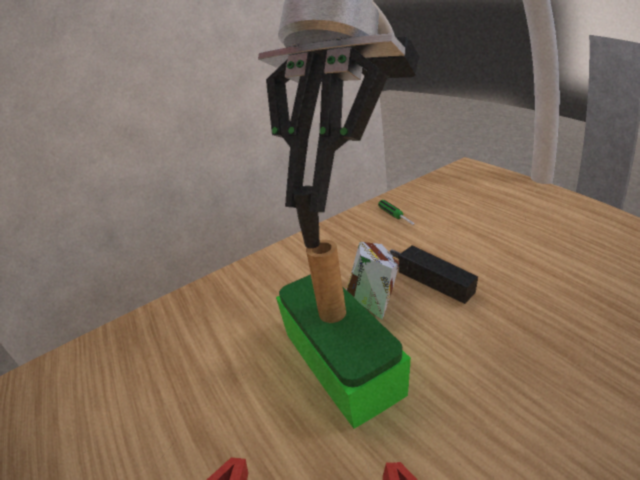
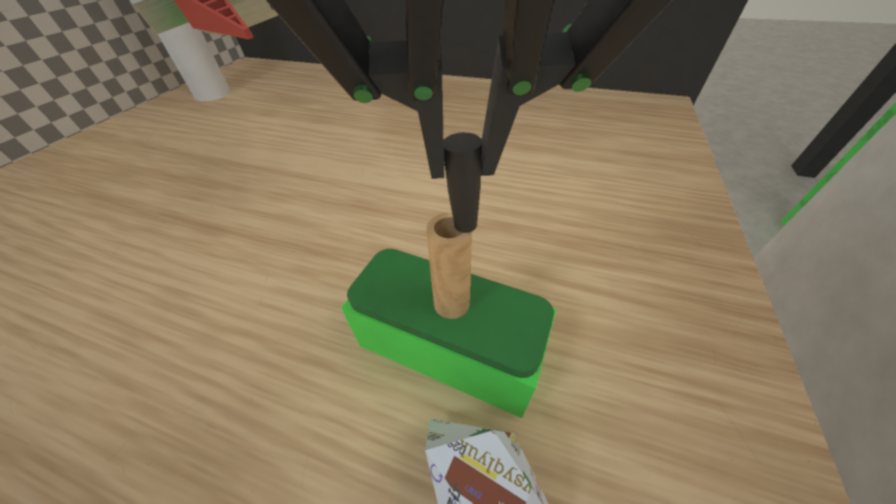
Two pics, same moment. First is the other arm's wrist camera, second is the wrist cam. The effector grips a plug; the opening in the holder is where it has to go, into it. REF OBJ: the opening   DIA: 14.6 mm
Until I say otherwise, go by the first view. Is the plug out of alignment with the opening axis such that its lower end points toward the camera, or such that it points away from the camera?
Away
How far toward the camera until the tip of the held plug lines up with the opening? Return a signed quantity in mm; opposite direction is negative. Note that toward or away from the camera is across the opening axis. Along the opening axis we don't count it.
5.1
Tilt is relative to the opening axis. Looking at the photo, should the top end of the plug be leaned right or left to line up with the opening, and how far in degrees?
Left, 2°
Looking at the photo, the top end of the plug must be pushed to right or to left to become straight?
left
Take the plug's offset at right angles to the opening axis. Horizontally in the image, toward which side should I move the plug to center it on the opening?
The right.
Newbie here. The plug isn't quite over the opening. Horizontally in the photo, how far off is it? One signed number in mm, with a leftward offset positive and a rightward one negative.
+5.8 mm
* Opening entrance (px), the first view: (321, 247)
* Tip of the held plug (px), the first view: (312, 244)
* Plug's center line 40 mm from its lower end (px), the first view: (305, 193)
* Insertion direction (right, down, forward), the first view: [0.14, 0.84, 0.52]
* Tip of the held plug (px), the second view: (465, 224)
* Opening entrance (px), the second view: (449, 227)
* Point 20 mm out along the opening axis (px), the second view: (448, 193)
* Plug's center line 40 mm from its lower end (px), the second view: (462, 147)
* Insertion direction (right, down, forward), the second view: [0.03, 0.68, 0.73]
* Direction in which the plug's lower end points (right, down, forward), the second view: [0.08, 0.68, 0.73]
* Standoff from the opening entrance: 1.1 mm
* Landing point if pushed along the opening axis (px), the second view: (465, 226)
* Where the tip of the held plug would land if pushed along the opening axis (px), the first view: (312, 245)
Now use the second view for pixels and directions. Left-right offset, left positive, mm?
-7.7 mm
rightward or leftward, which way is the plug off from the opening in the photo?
rightward
